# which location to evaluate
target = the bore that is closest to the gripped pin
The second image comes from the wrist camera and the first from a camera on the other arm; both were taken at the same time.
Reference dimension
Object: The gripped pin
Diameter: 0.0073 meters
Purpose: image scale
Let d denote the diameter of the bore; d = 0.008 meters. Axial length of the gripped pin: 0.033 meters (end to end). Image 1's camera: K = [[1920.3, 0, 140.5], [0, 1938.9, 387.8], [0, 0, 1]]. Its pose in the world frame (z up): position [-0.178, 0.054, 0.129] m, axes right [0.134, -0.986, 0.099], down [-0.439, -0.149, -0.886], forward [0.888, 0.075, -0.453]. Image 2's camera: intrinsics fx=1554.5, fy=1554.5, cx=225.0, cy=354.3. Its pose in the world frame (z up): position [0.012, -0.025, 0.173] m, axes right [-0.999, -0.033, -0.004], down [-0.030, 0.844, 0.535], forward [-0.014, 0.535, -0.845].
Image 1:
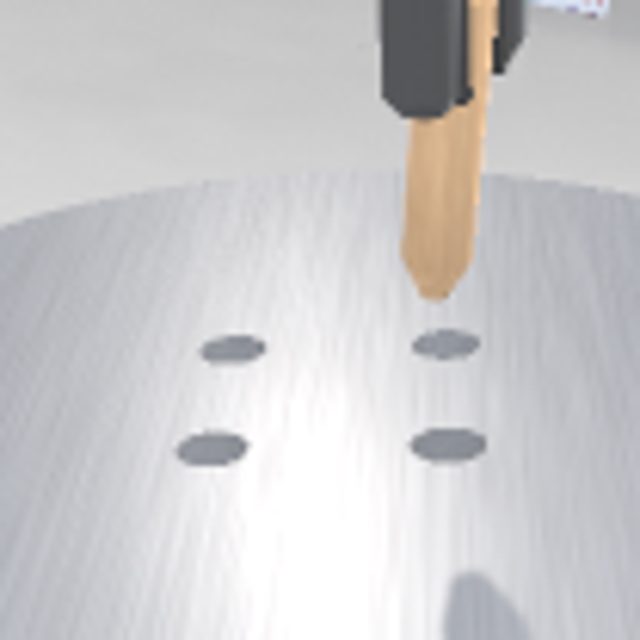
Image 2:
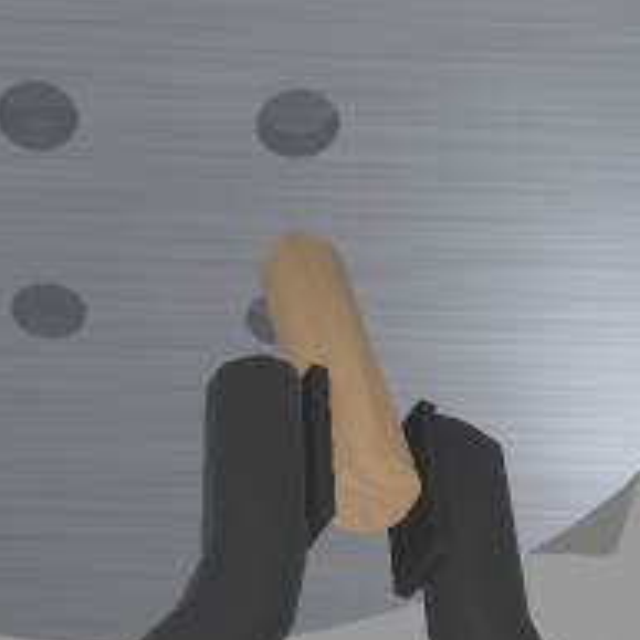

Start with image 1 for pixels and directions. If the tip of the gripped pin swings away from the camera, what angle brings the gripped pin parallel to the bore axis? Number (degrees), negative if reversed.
-9
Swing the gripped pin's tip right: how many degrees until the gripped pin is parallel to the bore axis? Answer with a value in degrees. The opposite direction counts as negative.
5
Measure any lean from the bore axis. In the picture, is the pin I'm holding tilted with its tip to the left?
Yes
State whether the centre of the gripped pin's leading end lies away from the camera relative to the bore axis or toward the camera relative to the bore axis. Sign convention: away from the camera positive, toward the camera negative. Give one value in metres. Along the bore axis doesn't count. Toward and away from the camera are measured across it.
0.0008
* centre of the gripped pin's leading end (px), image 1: [434, 292]
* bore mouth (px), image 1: [448, 445]
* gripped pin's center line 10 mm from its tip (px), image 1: [440, 206]
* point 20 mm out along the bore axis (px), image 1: [443, 268]
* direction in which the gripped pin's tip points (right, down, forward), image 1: [0.02, 0.82, 0.57]
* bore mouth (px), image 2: [297, 124]
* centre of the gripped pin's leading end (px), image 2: [293, 244]
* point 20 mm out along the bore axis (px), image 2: [303, 257]
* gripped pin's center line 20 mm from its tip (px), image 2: [337, 386]
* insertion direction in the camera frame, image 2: [0.01, -0.69, 0.73]
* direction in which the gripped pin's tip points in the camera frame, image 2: [-0.14, -0.61, 0.78]
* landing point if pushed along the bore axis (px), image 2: [289, 133]
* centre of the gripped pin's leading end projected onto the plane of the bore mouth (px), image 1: [437, 441]
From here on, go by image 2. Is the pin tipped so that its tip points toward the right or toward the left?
Its tip points toward the left.
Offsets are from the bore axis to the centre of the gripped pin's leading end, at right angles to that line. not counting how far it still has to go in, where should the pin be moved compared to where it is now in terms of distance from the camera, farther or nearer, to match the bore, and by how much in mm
nearer, 1.0 mm
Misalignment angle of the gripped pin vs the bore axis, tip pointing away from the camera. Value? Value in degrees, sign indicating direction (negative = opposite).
4
